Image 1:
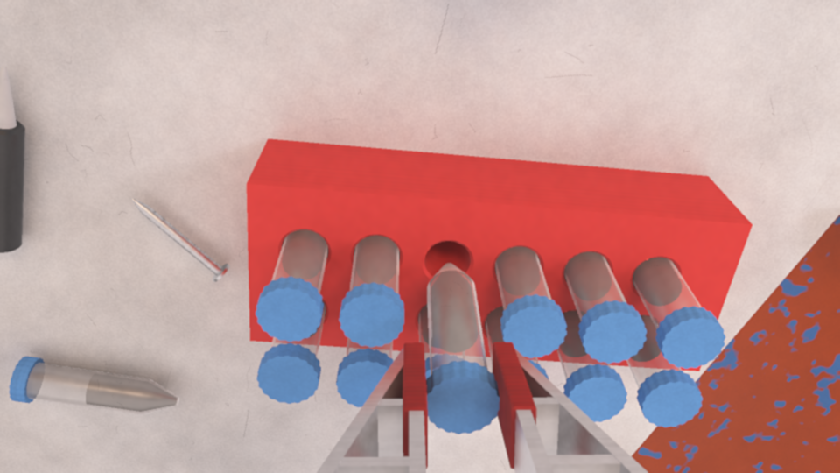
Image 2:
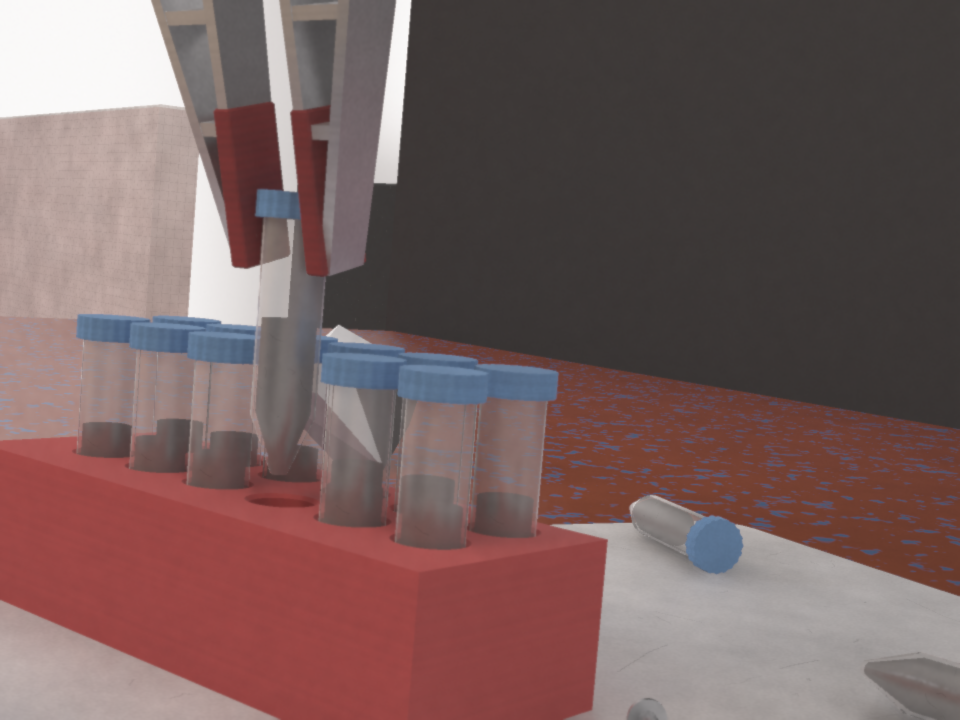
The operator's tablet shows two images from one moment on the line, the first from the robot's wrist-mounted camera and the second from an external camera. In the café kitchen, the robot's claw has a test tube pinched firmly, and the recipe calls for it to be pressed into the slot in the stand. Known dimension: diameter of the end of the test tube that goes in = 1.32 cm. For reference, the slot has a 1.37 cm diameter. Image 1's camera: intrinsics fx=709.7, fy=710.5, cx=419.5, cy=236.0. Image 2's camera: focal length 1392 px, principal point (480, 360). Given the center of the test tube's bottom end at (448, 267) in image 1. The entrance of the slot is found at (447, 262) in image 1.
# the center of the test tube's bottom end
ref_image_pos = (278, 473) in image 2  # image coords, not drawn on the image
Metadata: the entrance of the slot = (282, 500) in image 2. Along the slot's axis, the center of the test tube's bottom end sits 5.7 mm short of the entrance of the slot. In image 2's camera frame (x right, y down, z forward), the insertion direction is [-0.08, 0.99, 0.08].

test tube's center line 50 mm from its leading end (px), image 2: (296, 229)

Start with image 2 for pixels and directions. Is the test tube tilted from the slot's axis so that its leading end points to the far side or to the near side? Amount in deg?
0.0°
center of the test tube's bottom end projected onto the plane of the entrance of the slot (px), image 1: (447, 257)
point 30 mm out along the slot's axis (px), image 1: (453, 322)
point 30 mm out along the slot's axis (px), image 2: (292, 355)
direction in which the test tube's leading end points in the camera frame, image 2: [-0.08, 0.99, 0.08]

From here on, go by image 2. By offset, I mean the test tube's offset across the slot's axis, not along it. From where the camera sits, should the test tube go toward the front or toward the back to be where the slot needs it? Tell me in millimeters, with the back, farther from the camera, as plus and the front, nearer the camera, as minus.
+1.1 mm
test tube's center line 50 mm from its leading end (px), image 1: (460, 383)
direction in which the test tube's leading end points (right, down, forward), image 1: [-0.02, -0.48, 0.88]
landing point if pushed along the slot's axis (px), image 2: (276, 500)
